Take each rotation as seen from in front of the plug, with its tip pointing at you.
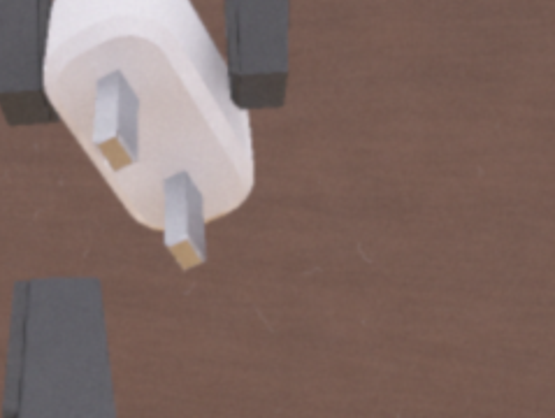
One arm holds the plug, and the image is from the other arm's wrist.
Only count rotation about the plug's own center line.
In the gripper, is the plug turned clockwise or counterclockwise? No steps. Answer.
counterclockwise

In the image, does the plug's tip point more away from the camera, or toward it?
toward
